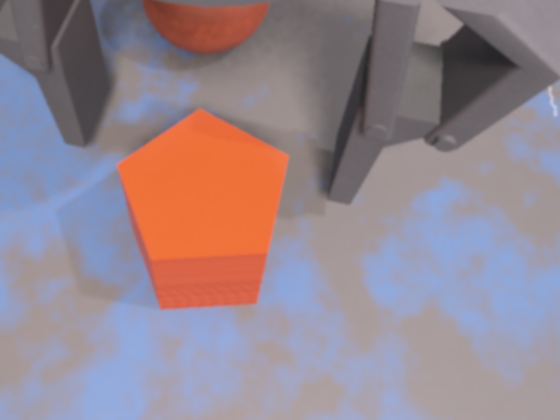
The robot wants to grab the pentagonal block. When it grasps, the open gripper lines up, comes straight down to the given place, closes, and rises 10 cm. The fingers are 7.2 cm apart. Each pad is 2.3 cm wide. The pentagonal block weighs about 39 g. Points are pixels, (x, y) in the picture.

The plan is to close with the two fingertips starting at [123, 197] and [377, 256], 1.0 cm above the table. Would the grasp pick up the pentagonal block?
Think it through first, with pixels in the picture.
Way in: clear.
The fingers overlap it by 2.7 cm from their tips.
Width at the pads: 3.9 cm
Once gripped, the pads press on it head-on.
Weight: about 39 g
Center of mass: [205, 217], 0.5 cm horizontally from the middle of where it's gripped
The pads can hold that.
Answer: Yes.
